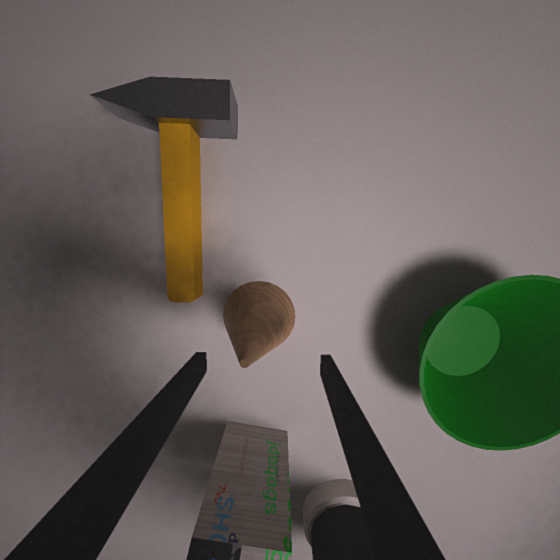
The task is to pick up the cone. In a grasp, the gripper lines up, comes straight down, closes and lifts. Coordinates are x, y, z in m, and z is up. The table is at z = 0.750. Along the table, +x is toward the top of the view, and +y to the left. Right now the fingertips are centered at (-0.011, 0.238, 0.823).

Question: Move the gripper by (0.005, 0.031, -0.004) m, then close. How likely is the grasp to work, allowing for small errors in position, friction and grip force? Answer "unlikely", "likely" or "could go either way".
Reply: likely
